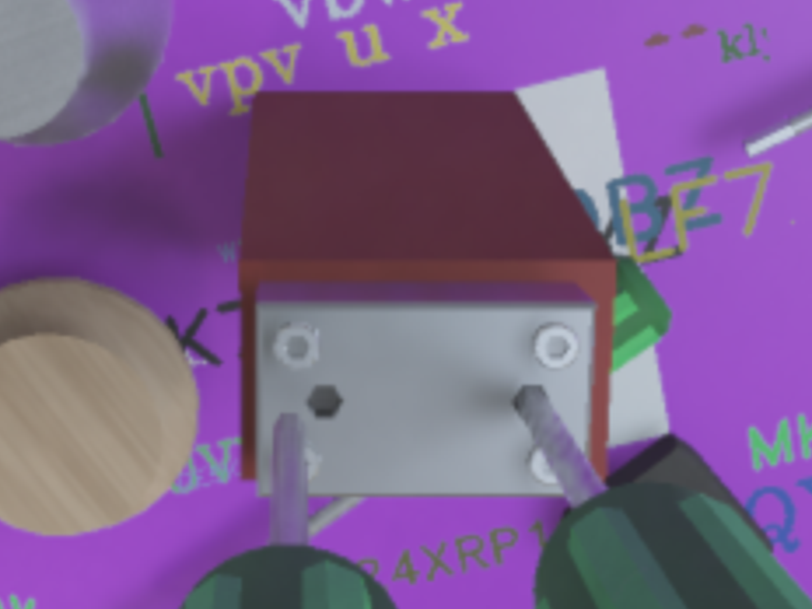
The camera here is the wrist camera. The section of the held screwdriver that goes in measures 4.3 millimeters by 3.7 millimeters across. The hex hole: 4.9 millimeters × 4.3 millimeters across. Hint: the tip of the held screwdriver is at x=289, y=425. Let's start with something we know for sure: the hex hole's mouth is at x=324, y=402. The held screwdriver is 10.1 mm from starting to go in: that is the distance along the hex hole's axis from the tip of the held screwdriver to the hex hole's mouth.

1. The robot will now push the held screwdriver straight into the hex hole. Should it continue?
Not yet. Move the held screwdriver 5 mm right and 1 mm toward the top of the picture. Then slide it straight in.
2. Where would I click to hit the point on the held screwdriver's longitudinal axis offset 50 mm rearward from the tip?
x=289, y=538
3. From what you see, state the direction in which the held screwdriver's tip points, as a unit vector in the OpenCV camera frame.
[0.00, -0.27, 0.96]
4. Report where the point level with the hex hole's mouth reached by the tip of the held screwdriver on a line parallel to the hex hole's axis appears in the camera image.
x=289, y=408
